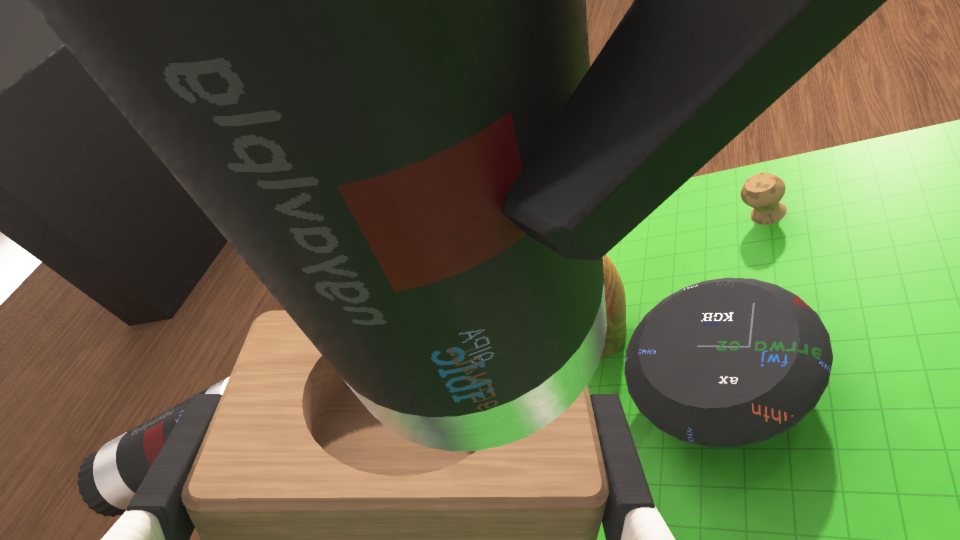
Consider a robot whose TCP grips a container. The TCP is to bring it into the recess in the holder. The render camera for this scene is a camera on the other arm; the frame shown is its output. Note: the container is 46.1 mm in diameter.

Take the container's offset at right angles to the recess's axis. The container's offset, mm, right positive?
14 mm
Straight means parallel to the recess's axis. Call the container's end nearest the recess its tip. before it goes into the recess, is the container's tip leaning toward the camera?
no
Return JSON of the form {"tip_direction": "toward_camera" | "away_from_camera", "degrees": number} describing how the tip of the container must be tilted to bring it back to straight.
{"tip_direction": "toward_camera", "degrees": 14}
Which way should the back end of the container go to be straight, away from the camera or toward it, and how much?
Away from the camera, 14 degrees.
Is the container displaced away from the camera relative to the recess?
No
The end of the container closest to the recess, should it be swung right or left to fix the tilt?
It should be swung left.
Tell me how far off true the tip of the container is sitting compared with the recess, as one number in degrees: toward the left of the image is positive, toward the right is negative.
-14°
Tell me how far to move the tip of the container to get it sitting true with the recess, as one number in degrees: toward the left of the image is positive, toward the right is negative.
14°
